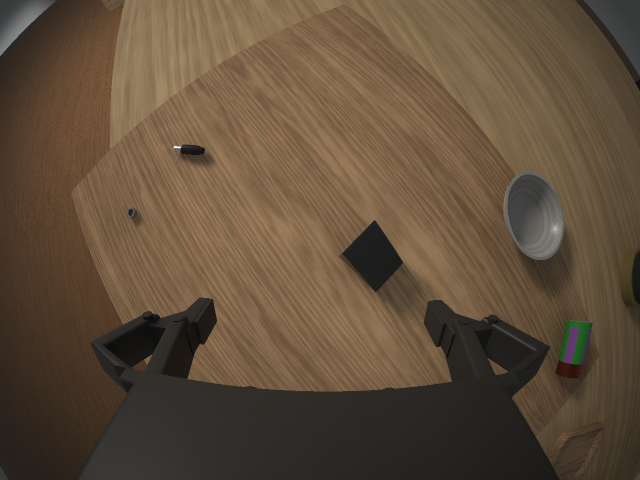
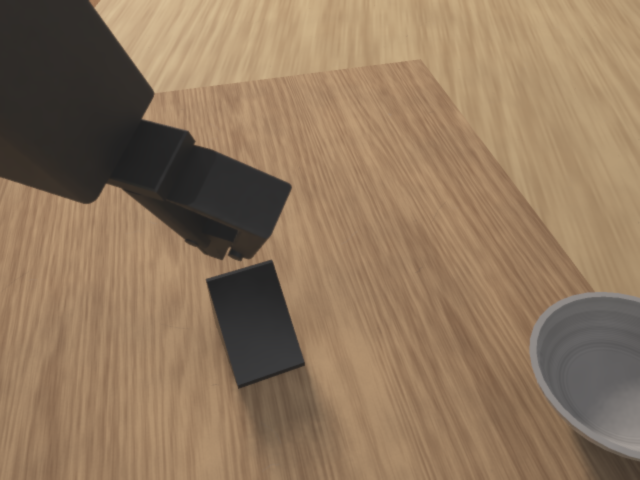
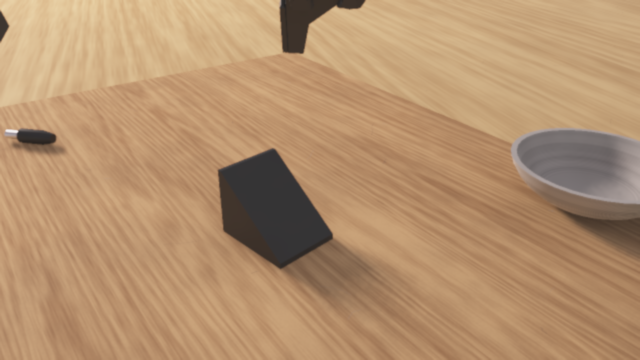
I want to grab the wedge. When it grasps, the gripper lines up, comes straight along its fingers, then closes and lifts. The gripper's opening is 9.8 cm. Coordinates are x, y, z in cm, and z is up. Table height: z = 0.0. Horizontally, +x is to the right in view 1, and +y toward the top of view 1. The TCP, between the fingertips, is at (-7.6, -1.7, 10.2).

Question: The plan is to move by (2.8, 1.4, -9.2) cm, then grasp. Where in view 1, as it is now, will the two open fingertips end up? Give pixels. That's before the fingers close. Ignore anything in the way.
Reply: (293, 278) and (416, 277)

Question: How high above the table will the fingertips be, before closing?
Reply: 1.0 cm

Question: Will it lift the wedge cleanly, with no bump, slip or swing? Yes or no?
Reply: No

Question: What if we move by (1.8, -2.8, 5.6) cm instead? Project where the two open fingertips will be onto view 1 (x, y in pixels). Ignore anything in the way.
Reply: (210, 430) and (525, 407)

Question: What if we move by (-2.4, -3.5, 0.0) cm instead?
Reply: (176, 373) and (373, 386)
